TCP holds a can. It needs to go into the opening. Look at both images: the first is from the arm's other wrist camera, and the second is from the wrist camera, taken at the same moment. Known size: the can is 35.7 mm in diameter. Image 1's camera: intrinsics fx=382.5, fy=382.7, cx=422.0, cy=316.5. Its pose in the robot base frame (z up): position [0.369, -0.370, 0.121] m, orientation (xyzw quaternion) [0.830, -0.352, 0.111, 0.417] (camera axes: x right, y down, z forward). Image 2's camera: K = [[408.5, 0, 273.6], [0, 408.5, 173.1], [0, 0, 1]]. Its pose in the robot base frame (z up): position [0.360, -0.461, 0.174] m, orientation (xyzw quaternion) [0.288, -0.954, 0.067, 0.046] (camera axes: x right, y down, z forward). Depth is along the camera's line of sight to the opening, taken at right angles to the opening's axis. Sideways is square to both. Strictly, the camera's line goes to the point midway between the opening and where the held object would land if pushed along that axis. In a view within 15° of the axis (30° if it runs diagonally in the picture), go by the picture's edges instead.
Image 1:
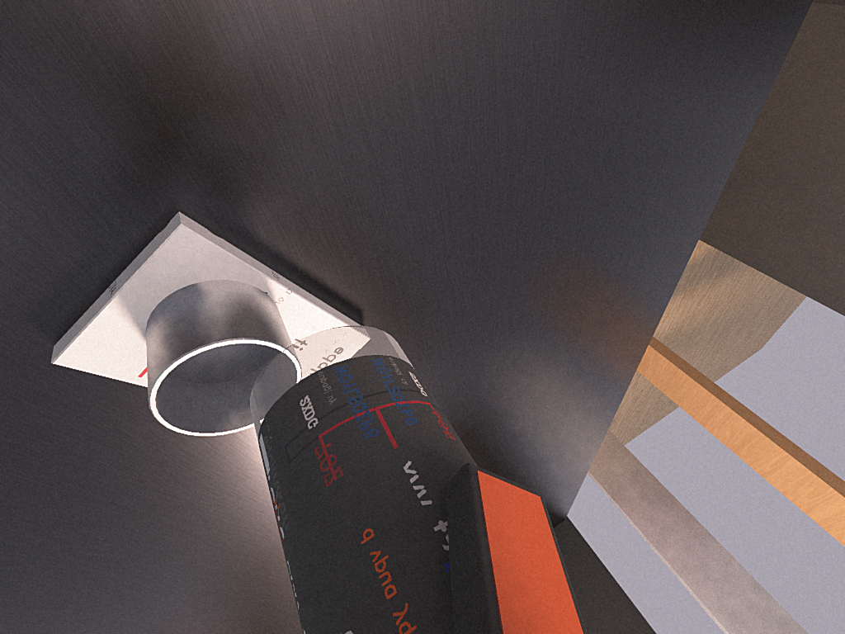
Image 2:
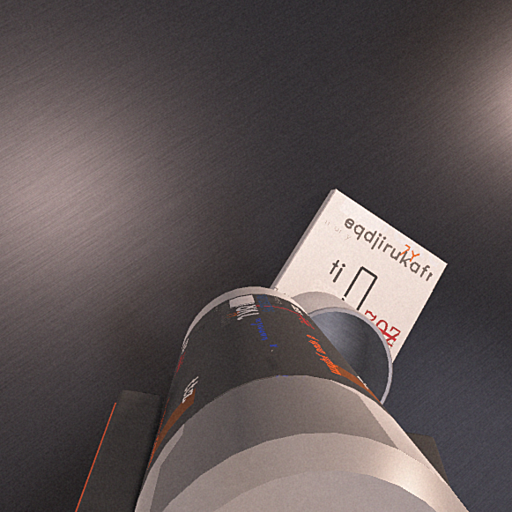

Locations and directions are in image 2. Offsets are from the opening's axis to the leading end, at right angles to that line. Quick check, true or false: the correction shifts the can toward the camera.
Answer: False
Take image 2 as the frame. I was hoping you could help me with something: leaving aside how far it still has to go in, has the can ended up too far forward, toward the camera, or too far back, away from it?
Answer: forward
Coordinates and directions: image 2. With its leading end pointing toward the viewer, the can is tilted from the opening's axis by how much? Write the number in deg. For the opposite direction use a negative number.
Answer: 0.7
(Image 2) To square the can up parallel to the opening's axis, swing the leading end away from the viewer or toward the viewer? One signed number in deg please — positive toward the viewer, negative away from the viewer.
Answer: -0.7
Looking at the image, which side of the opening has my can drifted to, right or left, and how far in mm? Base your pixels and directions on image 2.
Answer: Left, 19.2 mm
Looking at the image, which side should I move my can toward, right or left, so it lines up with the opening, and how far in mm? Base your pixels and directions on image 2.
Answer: Right, 19.2 mm
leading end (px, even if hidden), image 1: x=330, y=378
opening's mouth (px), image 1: x=232, y=391
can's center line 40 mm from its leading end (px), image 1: x=404, y=549
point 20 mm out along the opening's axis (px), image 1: x=245, y=447
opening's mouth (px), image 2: x=334, y=370
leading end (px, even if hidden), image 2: x=251, y=355
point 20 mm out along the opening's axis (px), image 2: x=353, y=397
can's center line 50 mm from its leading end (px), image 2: x=277, y=480
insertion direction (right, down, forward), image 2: [-0.13, 0.10, 0.99]
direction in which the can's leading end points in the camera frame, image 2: [-0.13, 0.09, 0.99]
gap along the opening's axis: 26.3 mm
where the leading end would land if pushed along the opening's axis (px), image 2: x=245, y=327
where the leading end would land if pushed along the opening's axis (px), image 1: x=299, y=311
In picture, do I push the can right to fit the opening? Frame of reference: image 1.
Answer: No
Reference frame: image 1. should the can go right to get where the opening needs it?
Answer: no
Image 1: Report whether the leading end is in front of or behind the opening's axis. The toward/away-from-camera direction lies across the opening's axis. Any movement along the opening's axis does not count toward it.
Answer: in front
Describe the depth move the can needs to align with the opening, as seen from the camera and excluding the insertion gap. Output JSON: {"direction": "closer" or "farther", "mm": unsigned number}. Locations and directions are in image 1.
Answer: {"direction": "farther", "mm": 23.0}
